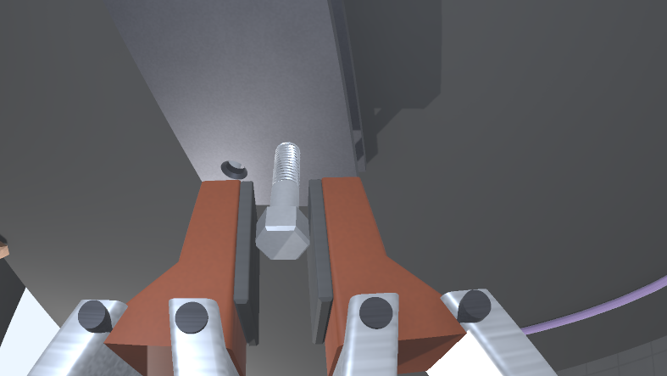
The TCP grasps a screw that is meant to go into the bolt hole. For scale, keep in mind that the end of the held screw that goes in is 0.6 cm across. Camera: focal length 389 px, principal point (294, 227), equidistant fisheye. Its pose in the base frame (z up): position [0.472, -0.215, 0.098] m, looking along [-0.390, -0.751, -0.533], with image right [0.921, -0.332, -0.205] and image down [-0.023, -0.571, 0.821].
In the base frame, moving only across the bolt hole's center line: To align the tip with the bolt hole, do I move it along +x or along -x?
-x

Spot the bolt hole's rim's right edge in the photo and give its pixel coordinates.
(243, 173)

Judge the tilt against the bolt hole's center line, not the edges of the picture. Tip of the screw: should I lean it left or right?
Right.

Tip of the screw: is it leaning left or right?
Left.

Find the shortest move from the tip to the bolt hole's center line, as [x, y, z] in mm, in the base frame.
[-29.9, -19.2, 0.0]

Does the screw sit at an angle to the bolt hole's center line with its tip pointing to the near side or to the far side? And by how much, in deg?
Far side, 13 degrees

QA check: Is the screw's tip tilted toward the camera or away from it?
The tip is tilted 13° away from the camera.

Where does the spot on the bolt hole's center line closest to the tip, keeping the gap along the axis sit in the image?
(219, 206)

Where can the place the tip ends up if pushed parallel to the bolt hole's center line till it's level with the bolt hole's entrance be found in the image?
(300, 111)

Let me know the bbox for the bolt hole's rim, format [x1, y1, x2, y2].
[224, 163, 243, 176]

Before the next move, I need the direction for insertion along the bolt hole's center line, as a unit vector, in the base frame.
[0.00, 0.00, -1.00]

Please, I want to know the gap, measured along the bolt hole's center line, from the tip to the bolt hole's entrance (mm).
15.0 mm

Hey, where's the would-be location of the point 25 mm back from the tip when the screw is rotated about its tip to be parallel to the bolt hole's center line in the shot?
(261, 240)

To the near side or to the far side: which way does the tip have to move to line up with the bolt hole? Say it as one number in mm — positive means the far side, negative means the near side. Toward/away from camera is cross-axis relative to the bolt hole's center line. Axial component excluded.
33.5

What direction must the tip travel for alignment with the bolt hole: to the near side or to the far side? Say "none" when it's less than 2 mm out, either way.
Far side

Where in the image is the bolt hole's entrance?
(234, 170)

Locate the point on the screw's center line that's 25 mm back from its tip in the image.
(283, 229)
